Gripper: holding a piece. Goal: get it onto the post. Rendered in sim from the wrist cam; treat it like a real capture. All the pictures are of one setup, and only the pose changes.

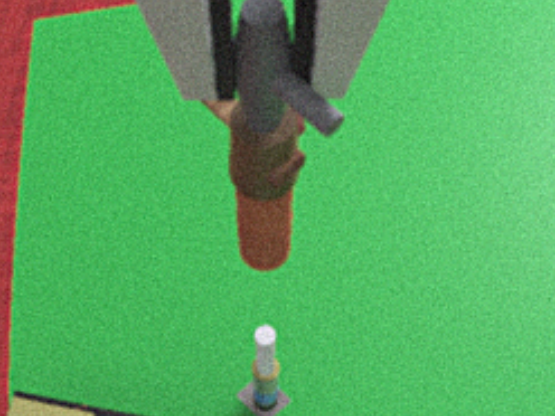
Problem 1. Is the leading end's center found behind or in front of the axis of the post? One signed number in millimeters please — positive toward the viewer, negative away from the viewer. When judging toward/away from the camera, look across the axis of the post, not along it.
0.0
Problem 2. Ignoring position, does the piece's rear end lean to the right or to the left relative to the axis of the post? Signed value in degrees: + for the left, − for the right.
0
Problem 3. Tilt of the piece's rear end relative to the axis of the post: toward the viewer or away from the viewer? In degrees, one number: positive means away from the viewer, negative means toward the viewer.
0
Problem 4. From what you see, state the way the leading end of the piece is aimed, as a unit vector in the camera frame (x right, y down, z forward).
[0.01, 0.53, 0.85]

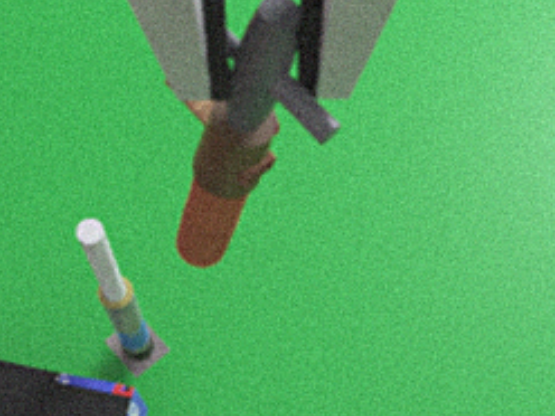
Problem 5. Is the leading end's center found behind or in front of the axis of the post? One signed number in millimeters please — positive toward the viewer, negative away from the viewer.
+9.6
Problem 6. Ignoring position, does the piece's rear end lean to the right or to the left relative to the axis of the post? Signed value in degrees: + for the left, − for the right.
-9
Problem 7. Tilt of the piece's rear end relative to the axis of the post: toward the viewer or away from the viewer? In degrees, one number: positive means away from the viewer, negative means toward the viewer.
-3
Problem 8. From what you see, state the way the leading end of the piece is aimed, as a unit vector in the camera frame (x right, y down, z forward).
[-0.20, 0.51, 0.84]

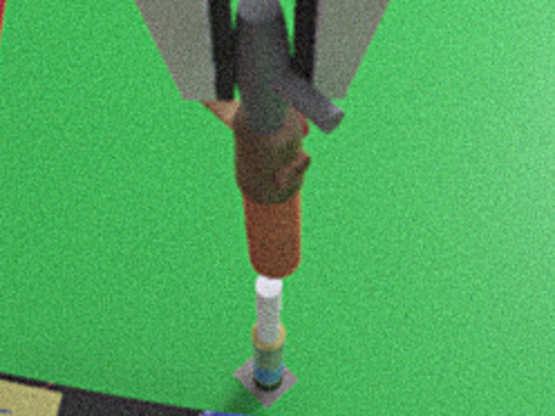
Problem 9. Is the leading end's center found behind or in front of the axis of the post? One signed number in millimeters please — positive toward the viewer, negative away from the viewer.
-1.3
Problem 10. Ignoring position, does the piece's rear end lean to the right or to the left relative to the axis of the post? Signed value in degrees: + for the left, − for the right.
+2
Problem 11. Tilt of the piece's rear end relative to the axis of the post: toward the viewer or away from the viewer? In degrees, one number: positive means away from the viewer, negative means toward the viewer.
+2
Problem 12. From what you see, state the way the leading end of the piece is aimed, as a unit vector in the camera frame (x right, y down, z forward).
[0.04, 0.55, 0.83]

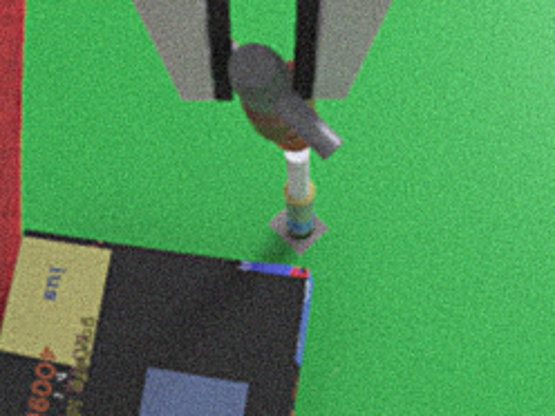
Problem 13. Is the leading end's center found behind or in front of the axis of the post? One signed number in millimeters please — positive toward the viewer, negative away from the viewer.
+1.4
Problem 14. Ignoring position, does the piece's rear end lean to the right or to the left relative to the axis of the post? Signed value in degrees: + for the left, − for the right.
+4
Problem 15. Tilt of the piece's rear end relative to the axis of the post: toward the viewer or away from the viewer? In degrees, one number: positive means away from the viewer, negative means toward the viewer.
-13
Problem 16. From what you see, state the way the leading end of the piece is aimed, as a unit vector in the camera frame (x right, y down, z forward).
[0.11, 0.10, 0.99]

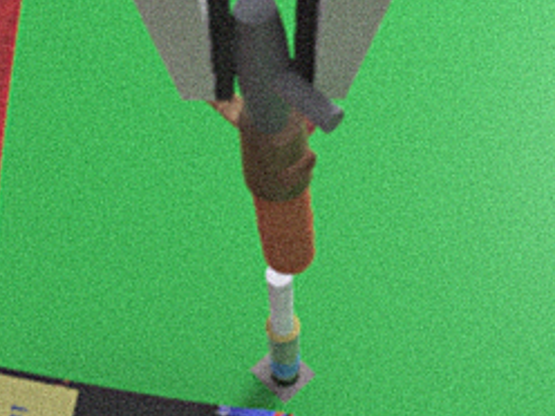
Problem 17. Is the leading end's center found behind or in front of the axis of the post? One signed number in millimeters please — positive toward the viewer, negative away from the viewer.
-0.1
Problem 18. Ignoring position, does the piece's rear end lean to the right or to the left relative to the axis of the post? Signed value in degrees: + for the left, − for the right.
+3
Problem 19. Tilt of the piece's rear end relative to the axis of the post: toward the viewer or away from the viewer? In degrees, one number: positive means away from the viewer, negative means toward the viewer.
+1
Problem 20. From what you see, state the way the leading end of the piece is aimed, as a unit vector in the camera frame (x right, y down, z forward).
[0.09, 0.54, 0.84]

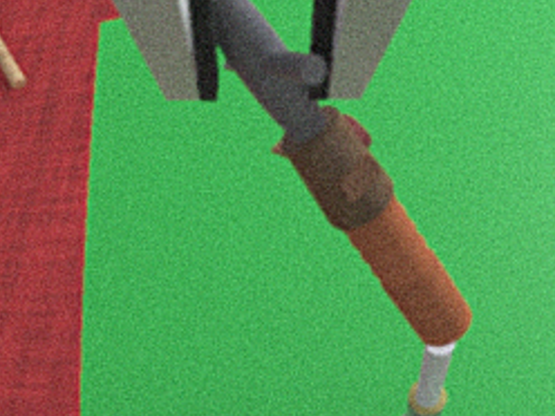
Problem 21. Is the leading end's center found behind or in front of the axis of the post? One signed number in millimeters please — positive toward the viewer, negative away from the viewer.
-0.1
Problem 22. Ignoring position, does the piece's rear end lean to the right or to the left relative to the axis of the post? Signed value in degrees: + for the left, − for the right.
+30
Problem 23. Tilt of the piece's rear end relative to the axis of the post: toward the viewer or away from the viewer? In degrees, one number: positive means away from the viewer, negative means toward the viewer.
+10
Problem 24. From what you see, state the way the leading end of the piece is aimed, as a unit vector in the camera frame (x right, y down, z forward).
[0.53, 0.71, 0.45]

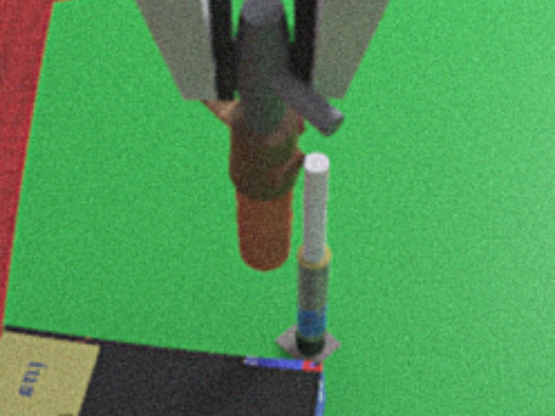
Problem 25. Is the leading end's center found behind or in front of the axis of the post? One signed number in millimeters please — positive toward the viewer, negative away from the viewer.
+22.8
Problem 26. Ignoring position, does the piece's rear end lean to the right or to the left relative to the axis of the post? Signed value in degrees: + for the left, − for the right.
-2
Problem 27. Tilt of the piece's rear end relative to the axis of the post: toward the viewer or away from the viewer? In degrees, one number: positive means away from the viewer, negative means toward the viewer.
-11
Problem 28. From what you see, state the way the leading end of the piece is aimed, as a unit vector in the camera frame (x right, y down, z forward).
[0.01, 0.53, 0.85]
